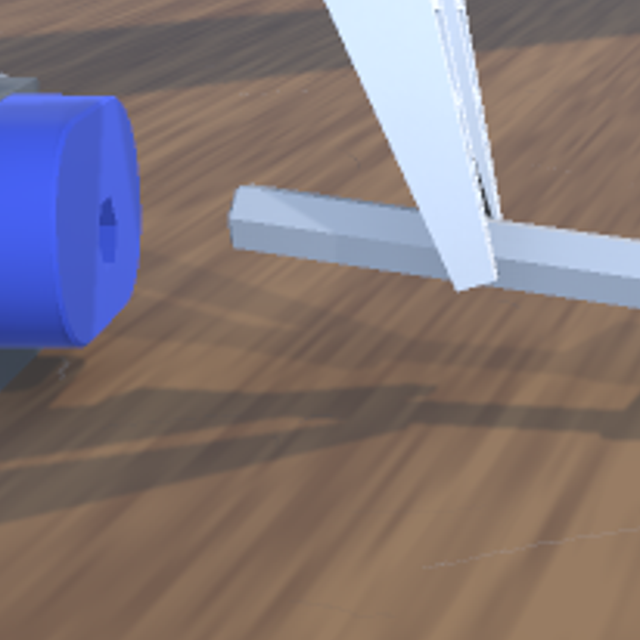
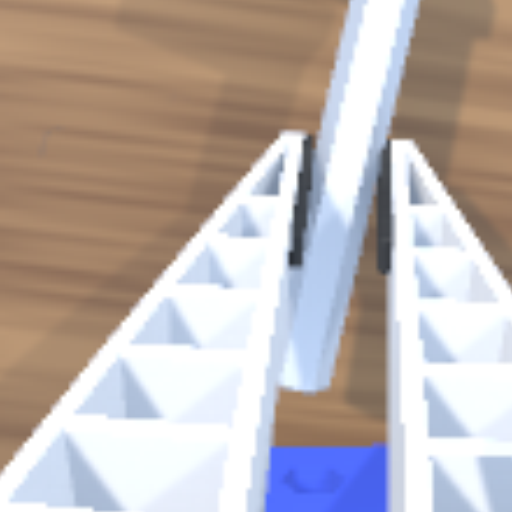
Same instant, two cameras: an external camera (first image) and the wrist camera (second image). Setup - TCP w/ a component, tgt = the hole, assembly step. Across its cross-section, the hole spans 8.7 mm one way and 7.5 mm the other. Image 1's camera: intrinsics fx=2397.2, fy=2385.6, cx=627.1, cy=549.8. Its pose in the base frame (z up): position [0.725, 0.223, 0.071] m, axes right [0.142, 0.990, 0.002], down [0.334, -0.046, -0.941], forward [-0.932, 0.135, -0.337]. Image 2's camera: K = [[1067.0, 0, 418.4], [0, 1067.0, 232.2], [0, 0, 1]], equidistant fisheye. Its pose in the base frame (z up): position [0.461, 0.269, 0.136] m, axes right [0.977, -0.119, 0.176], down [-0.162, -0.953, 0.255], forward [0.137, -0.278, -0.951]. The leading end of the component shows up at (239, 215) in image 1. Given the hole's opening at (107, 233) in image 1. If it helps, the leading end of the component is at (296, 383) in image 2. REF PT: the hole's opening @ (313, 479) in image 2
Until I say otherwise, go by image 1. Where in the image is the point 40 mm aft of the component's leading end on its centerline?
(591, 267)
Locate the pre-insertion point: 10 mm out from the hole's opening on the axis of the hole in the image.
(199, 234)
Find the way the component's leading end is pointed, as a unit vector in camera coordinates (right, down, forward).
[-0.97, -0.16, 0.18]
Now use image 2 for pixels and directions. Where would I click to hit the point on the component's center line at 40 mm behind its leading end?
(371, 57)
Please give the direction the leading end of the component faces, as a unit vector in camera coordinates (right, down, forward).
[-0.23, 0.97, 0.12]
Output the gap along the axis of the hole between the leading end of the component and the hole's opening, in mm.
14.0 mm
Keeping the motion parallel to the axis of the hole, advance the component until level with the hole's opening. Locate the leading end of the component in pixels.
(295, 486)
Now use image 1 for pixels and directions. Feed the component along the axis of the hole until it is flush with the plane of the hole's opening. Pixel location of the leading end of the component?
(111, 214)
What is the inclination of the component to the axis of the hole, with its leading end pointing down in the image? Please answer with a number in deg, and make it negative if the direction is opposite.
-7
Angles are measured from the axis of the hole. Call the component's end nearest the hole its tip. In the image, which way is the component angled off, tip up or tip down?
Tip up
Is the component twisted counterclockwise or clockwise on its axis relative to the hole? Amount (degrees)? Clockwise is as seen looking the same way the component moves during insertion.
clockwise, 7°
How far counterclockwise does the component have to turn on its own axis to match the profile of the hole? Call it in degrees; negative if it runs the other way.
7
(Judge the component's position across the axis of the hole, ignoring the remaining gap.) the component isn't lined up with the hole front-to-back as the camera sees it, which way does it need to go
forward, toward the camera
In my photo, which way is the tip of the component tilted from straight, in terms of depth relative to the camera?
Away from the camera
